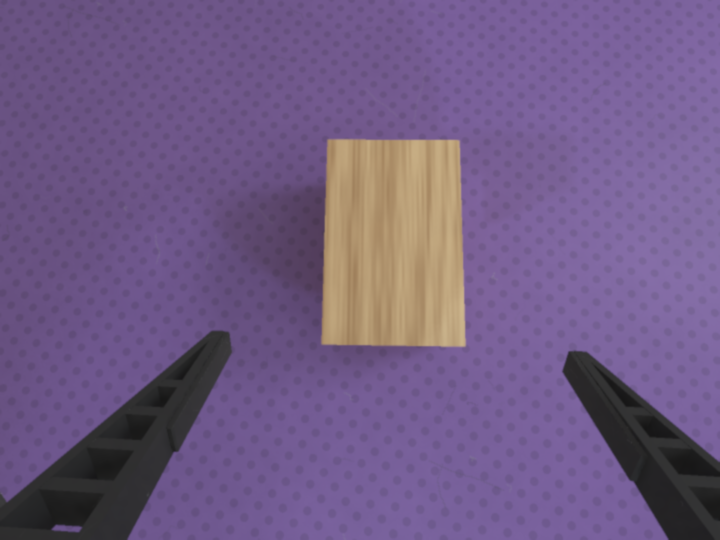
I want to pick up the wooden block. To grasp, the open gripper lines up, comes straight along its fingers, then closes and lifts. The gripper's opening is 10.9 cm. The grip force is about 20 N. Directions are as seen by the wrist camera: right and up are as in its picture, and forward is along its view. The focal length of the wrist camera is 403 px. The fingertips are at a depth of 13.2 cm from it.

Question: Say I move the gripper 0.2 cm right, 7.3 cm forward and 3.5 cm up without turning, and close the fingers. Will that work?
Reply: Yes
